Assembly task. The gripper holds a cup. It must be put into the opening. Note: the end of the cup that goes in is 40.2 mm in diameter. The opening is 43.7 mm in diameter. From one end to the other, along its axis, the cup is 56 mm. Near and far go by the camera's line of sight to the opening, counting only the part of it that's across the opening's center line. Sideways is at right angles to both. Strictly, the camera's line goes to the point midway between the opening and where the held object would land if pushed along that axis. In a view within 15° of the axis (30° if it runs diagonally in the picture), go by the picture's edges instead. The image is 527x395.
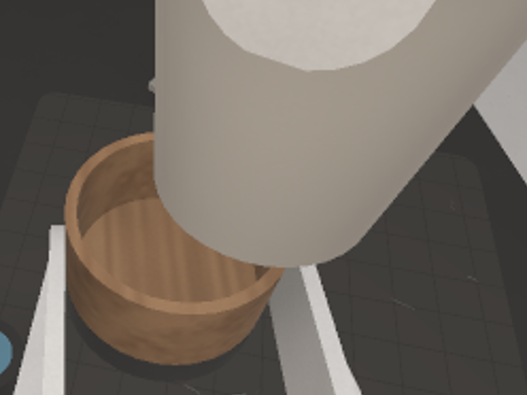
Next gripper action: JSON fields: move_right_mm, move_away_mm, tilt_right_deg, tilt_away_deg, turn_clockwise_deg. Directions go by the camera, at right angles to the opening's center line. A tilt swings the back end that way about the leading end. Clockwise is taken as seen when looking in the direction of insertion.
{"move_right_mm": -13.5, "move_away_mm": -0.5, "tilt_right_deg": 1, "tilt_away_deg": -2, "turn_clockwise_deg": 0}
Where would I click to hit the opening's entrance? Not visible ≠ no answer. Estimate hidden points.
[178, 212]
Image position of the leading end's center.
[261, 179]
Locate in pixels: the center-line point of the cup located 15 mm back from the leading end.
[282, 118]
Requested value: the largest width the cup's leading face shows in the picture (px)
223
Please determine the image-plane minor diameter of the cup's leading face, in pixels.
151
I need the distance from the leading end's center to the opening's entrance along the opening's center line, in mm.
16.1
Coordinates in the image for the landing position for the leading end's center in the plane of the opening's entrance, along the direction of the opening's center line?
[241, 229]
